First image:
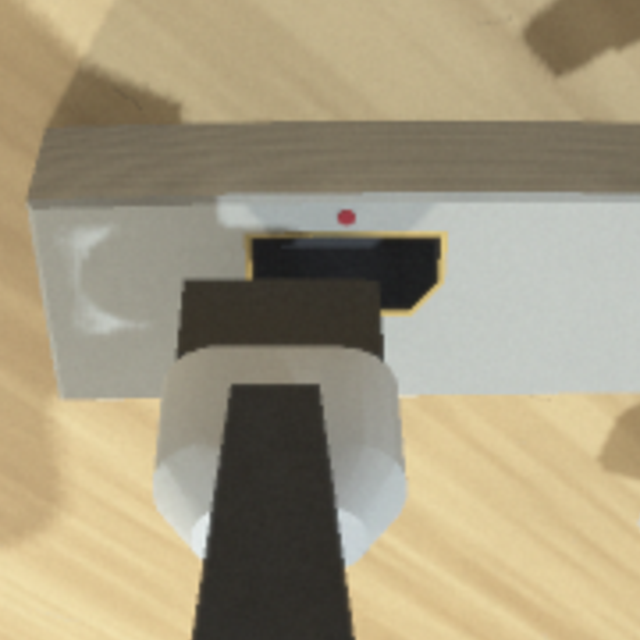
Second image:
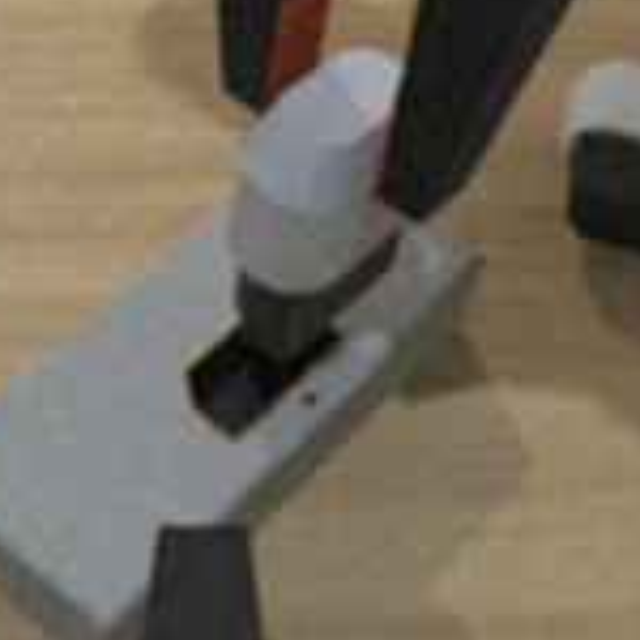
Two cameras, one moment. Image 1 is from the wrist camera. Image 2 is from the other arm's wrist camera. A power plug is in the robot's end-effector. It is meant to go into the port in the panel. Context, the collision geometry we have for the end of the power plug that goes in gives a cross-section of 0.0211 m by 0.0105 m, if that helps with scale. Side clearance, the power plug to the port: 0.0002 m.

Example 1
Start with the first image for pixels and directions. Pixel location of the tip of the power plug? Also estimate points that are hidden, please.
[280, 315]
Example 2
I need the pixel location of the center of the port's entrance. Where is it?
[345, 275]
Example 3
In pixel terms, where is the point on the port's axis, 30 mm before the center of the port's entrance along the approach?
[356, 462]
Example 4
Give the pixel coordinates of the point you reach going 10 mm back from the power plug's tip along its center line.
[280, 375]
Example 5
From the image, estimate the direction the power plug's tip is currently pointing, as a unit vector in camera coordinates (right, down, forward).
[0.00, -0.68, 0.74]
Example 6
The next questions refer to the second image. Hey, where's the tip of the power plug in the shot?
[306, 290]
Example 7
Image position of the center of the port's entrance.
[257, 361]
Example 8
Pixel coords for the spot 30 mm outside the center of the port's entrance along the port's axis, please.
[287, 198]
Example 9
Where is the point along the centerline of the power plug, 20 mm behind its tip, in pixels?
[330, 179]
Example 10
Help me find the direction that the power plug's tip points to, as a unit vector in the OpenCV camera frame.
[-0.08, 0.48, 0.87]
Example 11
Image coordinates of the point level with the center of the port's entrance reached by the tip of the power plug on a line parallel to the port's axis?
[297, 328]
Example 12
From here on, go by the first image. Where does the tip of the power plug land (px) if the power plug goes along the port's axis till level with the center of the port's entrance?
[280, 273]
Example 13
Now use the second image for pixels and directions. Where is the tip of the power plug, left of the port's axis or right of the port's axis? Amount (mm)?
4 mm right
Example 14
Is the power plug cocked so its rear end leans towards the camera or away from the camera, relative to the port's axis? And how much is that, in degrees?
0°
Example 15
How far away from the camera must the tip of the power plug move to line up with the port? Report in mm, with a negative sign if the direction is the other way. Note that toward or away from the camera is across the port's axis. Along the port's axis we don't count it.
-6
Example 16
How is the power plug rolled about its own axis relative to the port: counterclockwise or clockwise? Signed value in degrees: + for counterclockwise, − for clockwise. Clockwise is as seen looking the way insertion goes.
-2
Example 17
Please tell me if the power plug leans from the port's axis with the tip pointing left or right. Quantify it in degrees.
0°
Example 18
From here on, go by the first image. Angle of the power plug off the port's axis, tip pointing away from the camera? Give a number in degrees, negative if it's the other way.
0
